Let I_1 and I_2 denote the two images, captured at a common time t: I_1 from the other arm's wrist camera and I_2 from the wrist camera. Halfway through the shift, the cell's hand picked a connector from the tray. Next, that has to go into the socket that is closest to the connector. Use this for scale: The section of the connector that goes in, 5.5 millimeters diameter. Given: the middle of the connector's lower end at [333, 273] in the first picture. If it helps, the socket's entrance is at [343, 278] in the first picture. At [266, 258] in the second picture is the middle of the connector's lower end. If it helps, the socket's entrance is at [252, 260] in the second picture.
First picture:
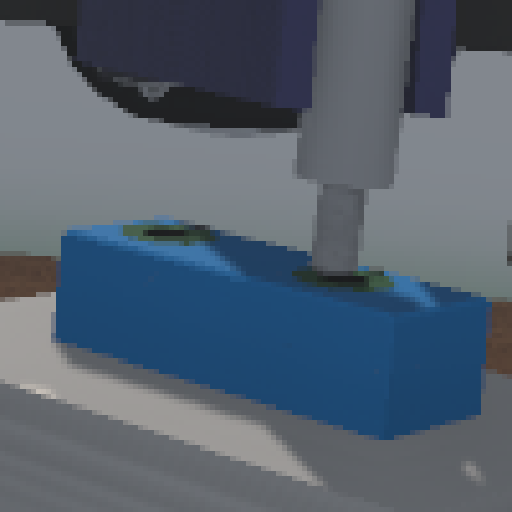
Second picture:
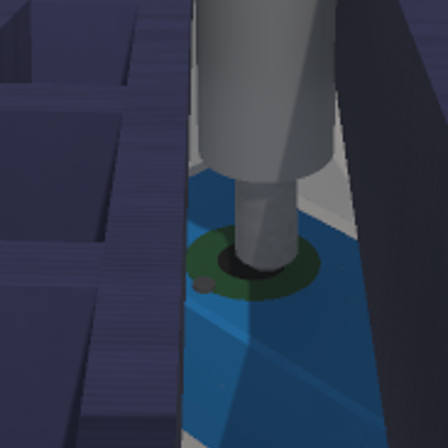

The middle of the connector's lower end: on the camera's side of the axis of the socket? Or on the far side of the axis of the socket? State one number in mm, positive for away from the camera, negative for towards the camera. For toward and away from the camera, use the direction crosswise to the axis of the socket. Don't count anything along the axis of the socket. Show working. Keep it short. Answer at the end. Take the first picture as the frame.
The first picture: tip at [333, 273], socket at [343, 278]
The second picture: tip at [266, 258], socket at [252, 260]
Let g be the gap along the axis, d the offset away from the first picture's camera, and s the offset to the right in the first picture
s ≈ -1.3 mm
In the first picture it looks 0.4 mm out along the axis: 0.98 g + 0.2 d = 0.4
In the second picture it looks 0.2 mm out along the axis: 0.84 g - 0.54 d + 0.07 s = 0.2
Solving: g = 0.4 mm, d = 0.1 mm
So: 0.1

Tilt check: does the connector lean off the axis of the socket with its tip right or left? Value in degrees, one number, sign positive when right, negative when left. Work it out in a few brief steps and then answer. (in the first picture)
Tip at [333, 273]
30 mm back along its center line: [363, 16]
If it were straight, that would be at [357, 16]
The difference has a component of 5.3 px right
At about 8.54 px/mm, that's 5.3 / 8.54 = 0.6 mm
Its top leans asin(0.6 / 30) = 1° that way, so its tip points left
So: -1

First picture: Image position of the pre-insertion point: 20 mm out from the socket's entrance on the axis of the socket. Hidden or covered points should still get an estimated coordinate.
[360, 106]

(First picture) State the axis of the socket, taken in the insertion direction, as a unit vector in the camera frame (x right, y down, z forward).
[-0.09, 0.99, -0.04]

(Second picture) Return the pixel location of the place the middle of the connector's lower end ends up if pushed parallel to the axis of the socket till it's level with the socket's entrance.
[266, 262]

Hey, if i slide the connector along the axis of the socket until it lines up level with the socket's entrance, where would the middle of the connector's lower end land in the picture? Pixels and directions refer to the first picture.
[332, 277]
